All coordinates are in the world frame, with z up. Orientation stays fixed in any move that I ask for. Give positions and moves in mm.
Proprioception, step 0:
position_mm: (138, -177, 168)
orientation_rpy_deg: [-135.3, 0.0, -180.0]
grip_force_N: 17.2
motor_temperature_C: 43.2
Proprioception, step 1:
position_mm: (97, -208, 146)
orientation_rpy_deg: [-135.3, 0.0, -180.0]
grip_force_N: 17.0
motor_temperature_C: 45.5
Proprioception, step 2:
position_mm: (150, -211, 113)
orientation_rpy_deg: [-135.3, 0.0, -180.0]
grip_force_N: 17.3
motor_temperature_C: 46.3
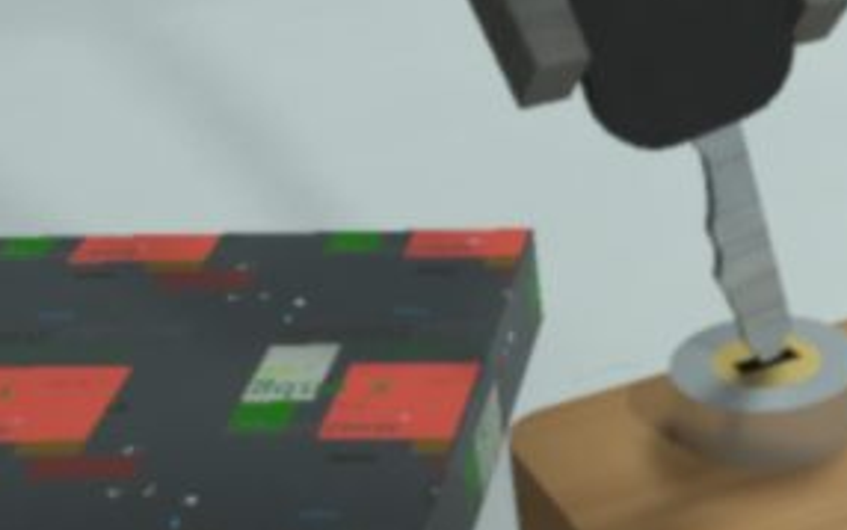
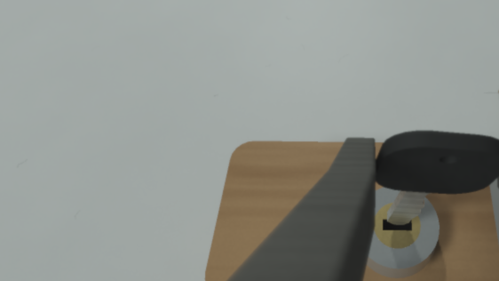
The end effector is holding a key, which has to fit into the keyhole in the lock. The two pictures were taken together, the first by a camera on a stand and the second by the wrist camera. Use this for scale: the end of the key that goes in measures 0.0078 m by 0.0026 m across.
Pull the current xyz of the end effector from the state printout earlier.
(150, -211, 113)

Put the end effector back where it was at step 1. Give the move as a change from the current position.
(-53, 3, 33)

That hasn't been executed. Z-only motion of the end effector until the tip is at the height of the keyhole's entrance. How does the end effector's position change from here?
(0, 0, -1)

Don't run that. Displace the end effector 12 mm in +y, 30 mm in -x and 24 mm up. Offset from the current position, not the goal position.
(-30, 12, 24)
